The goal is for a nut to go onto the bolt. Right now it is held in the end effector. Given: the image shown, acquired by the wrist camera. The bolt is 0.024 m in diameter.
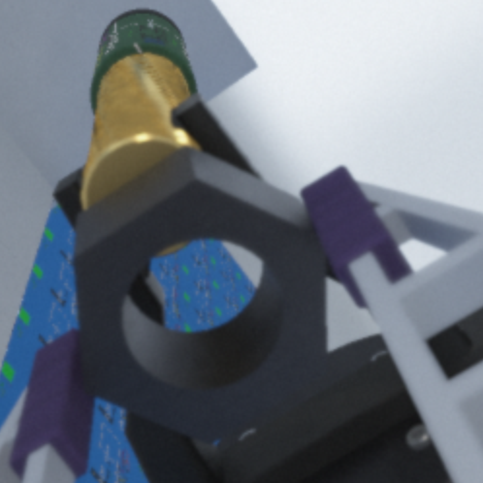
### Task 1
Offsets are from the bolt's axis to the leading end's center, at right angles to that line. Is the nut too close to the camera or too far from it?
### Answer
Too far
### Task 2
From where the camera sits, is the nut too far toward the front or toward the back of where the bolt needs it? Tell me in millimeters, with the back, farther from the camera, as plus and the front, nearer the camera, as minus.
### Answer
+11.8 mm
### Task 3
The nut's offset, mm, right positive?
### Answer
6.6 mm
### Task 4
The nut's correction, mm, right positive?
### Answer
-6.6 mm
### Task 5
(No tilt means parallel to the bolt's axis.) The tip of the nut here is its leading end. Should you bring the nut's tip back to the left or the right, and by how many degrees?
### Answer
The right, 2°
